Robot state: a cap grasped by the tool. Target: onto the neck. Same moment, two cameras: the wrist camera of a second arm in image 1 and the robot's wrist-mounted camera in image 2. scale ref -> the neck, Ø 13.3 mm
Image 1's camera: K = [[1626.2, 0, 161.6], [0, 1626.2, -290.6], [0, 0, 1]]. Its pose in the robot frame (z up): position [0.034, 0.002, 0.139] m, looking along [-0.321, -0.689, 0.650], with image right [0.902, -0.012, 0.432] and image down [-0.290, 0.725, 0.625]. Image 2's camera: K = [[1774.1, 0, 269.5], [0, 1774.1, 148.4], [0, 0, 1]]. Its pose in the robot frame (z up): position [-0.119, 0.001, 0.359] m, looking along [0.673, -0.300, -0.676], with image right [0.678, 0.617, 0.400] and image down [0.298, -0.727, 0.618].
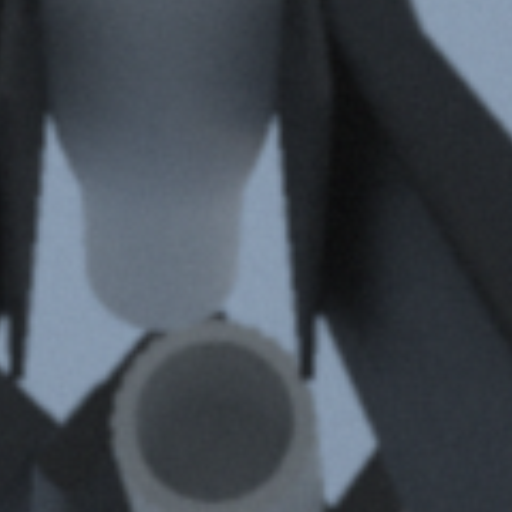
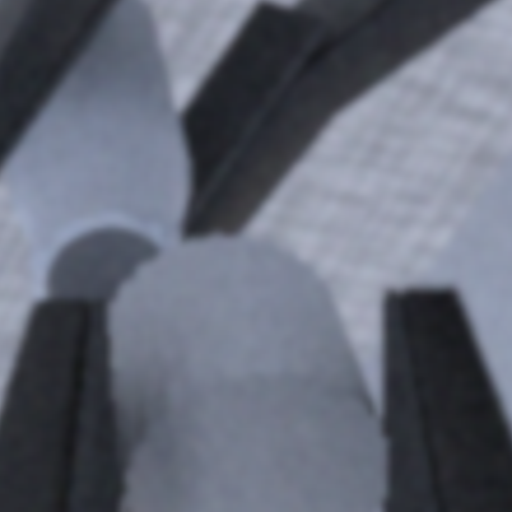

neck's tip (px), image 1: (162, 260)
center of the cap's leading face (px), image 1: (213, 418)
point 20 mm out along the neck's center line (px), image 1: (162, 373)
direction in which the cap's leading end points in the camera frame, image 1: [-0.11, -0.71, -0.70]
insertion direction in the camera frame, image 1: [0.00, -0.76, -0.66]
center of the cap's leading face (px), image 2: (220, 338)
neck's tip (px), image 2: (110, 286)
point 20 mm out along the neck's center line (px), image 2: (122, 402)
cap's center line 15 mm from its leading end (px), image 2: (252, 458)
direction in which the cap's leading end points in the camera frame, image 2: [-0.17, -0.46, 0.87]
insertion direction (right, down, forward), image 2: [-0.13, -0.36, 0.93]
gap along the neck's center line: 15.2 mm
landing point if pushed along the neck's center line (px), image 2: (201, 256)
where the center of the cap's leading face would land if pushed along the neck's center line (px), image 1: (217, 333)
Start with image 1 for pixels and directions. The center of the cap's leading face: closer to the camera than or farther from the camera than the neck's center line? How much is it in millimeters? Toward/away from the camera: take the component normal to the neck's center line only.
closer, 6.5 mm
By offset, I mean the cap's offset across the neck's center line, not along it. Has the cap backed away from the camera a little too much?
No
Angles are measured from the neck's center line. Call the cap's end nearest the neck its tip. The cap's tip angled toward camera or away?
toward
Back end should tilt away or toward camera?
toward
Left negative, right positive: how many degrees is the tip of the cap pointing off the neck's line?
-6°
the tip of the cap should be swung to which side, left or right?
right
